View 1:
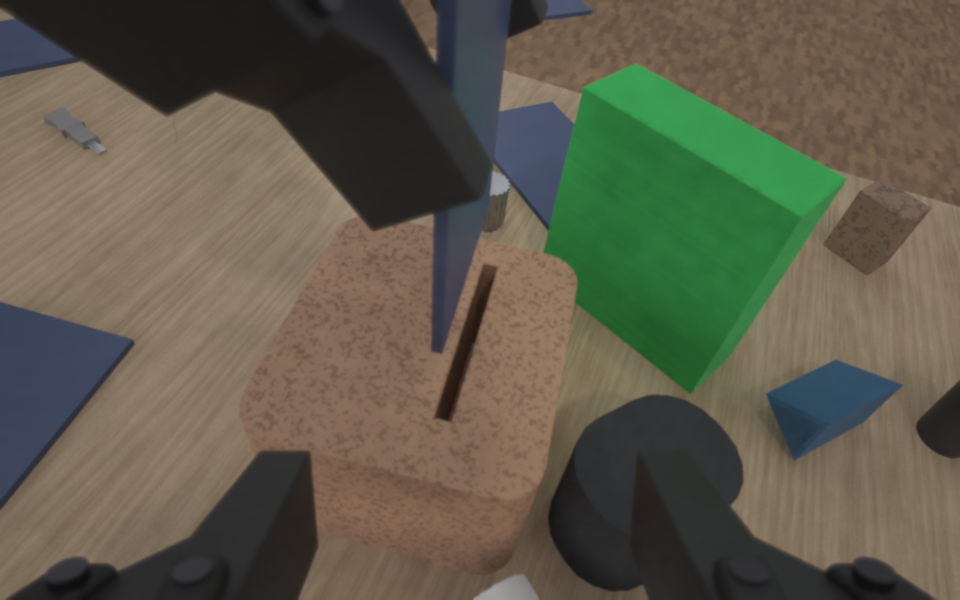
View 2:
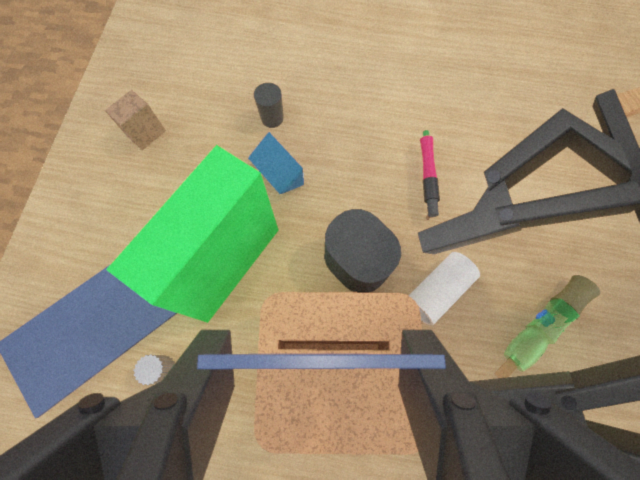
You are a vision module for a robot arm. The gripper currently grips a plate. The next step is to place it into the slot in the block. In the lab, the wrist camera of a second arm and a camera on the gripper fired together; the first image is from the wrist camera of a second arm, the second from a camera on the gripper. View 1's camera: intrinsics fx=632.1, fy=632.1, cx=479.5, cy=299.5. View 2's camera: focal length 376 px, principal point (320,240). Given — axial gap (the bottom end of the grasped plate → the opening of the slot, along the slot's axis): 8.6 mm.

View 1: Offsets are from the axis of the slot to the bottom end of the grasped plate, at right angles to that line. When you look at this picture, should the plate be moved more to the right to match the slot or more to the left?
right

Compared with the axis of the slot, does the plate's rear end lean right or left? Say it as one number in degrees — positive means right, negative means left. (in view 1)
-1

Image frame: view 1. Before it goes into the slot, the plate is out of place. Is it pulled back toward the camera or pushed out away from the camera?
Pushed out

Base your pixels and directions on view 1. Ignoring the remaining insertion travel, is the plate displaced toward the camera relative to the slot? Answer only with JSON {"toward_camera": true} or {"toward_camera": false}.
{"toward_camera": false}

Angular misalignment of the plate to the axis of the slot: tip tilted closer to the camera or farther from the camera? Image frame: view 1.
Farther

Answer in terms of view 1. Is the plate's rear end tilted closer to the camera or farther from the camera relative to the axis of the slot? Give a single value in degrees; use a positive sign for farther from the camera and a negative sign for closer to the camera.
-3
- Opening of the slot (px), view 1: (469,333)
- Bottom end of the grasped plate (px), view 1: (462,273)
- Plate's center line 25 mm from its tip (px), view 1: (468,197)
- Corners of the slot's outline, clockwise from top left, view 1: (484,262), (498,265), (451,421), (434,416)
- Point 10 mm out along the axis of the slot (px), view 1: (473,306)
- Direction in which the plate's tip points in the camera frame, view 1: [-0.07, 0.62, 0.78]
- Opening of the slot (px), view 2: (333,345)
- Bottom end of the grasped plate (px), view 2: (309,356)
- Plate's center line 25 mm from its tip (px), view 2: (311,357)
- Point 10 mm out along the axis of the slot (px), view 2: (334,344)
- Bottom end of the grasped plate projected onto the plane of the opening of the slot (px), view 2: (309,357)
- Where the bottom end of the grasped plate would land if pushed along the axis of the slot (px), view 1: (459,296)

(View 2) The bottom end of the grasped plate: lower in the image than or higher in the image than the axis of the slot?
Lower

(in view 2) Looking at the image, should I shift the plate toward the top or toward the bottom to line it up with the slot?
Shift it toward the top of the image.
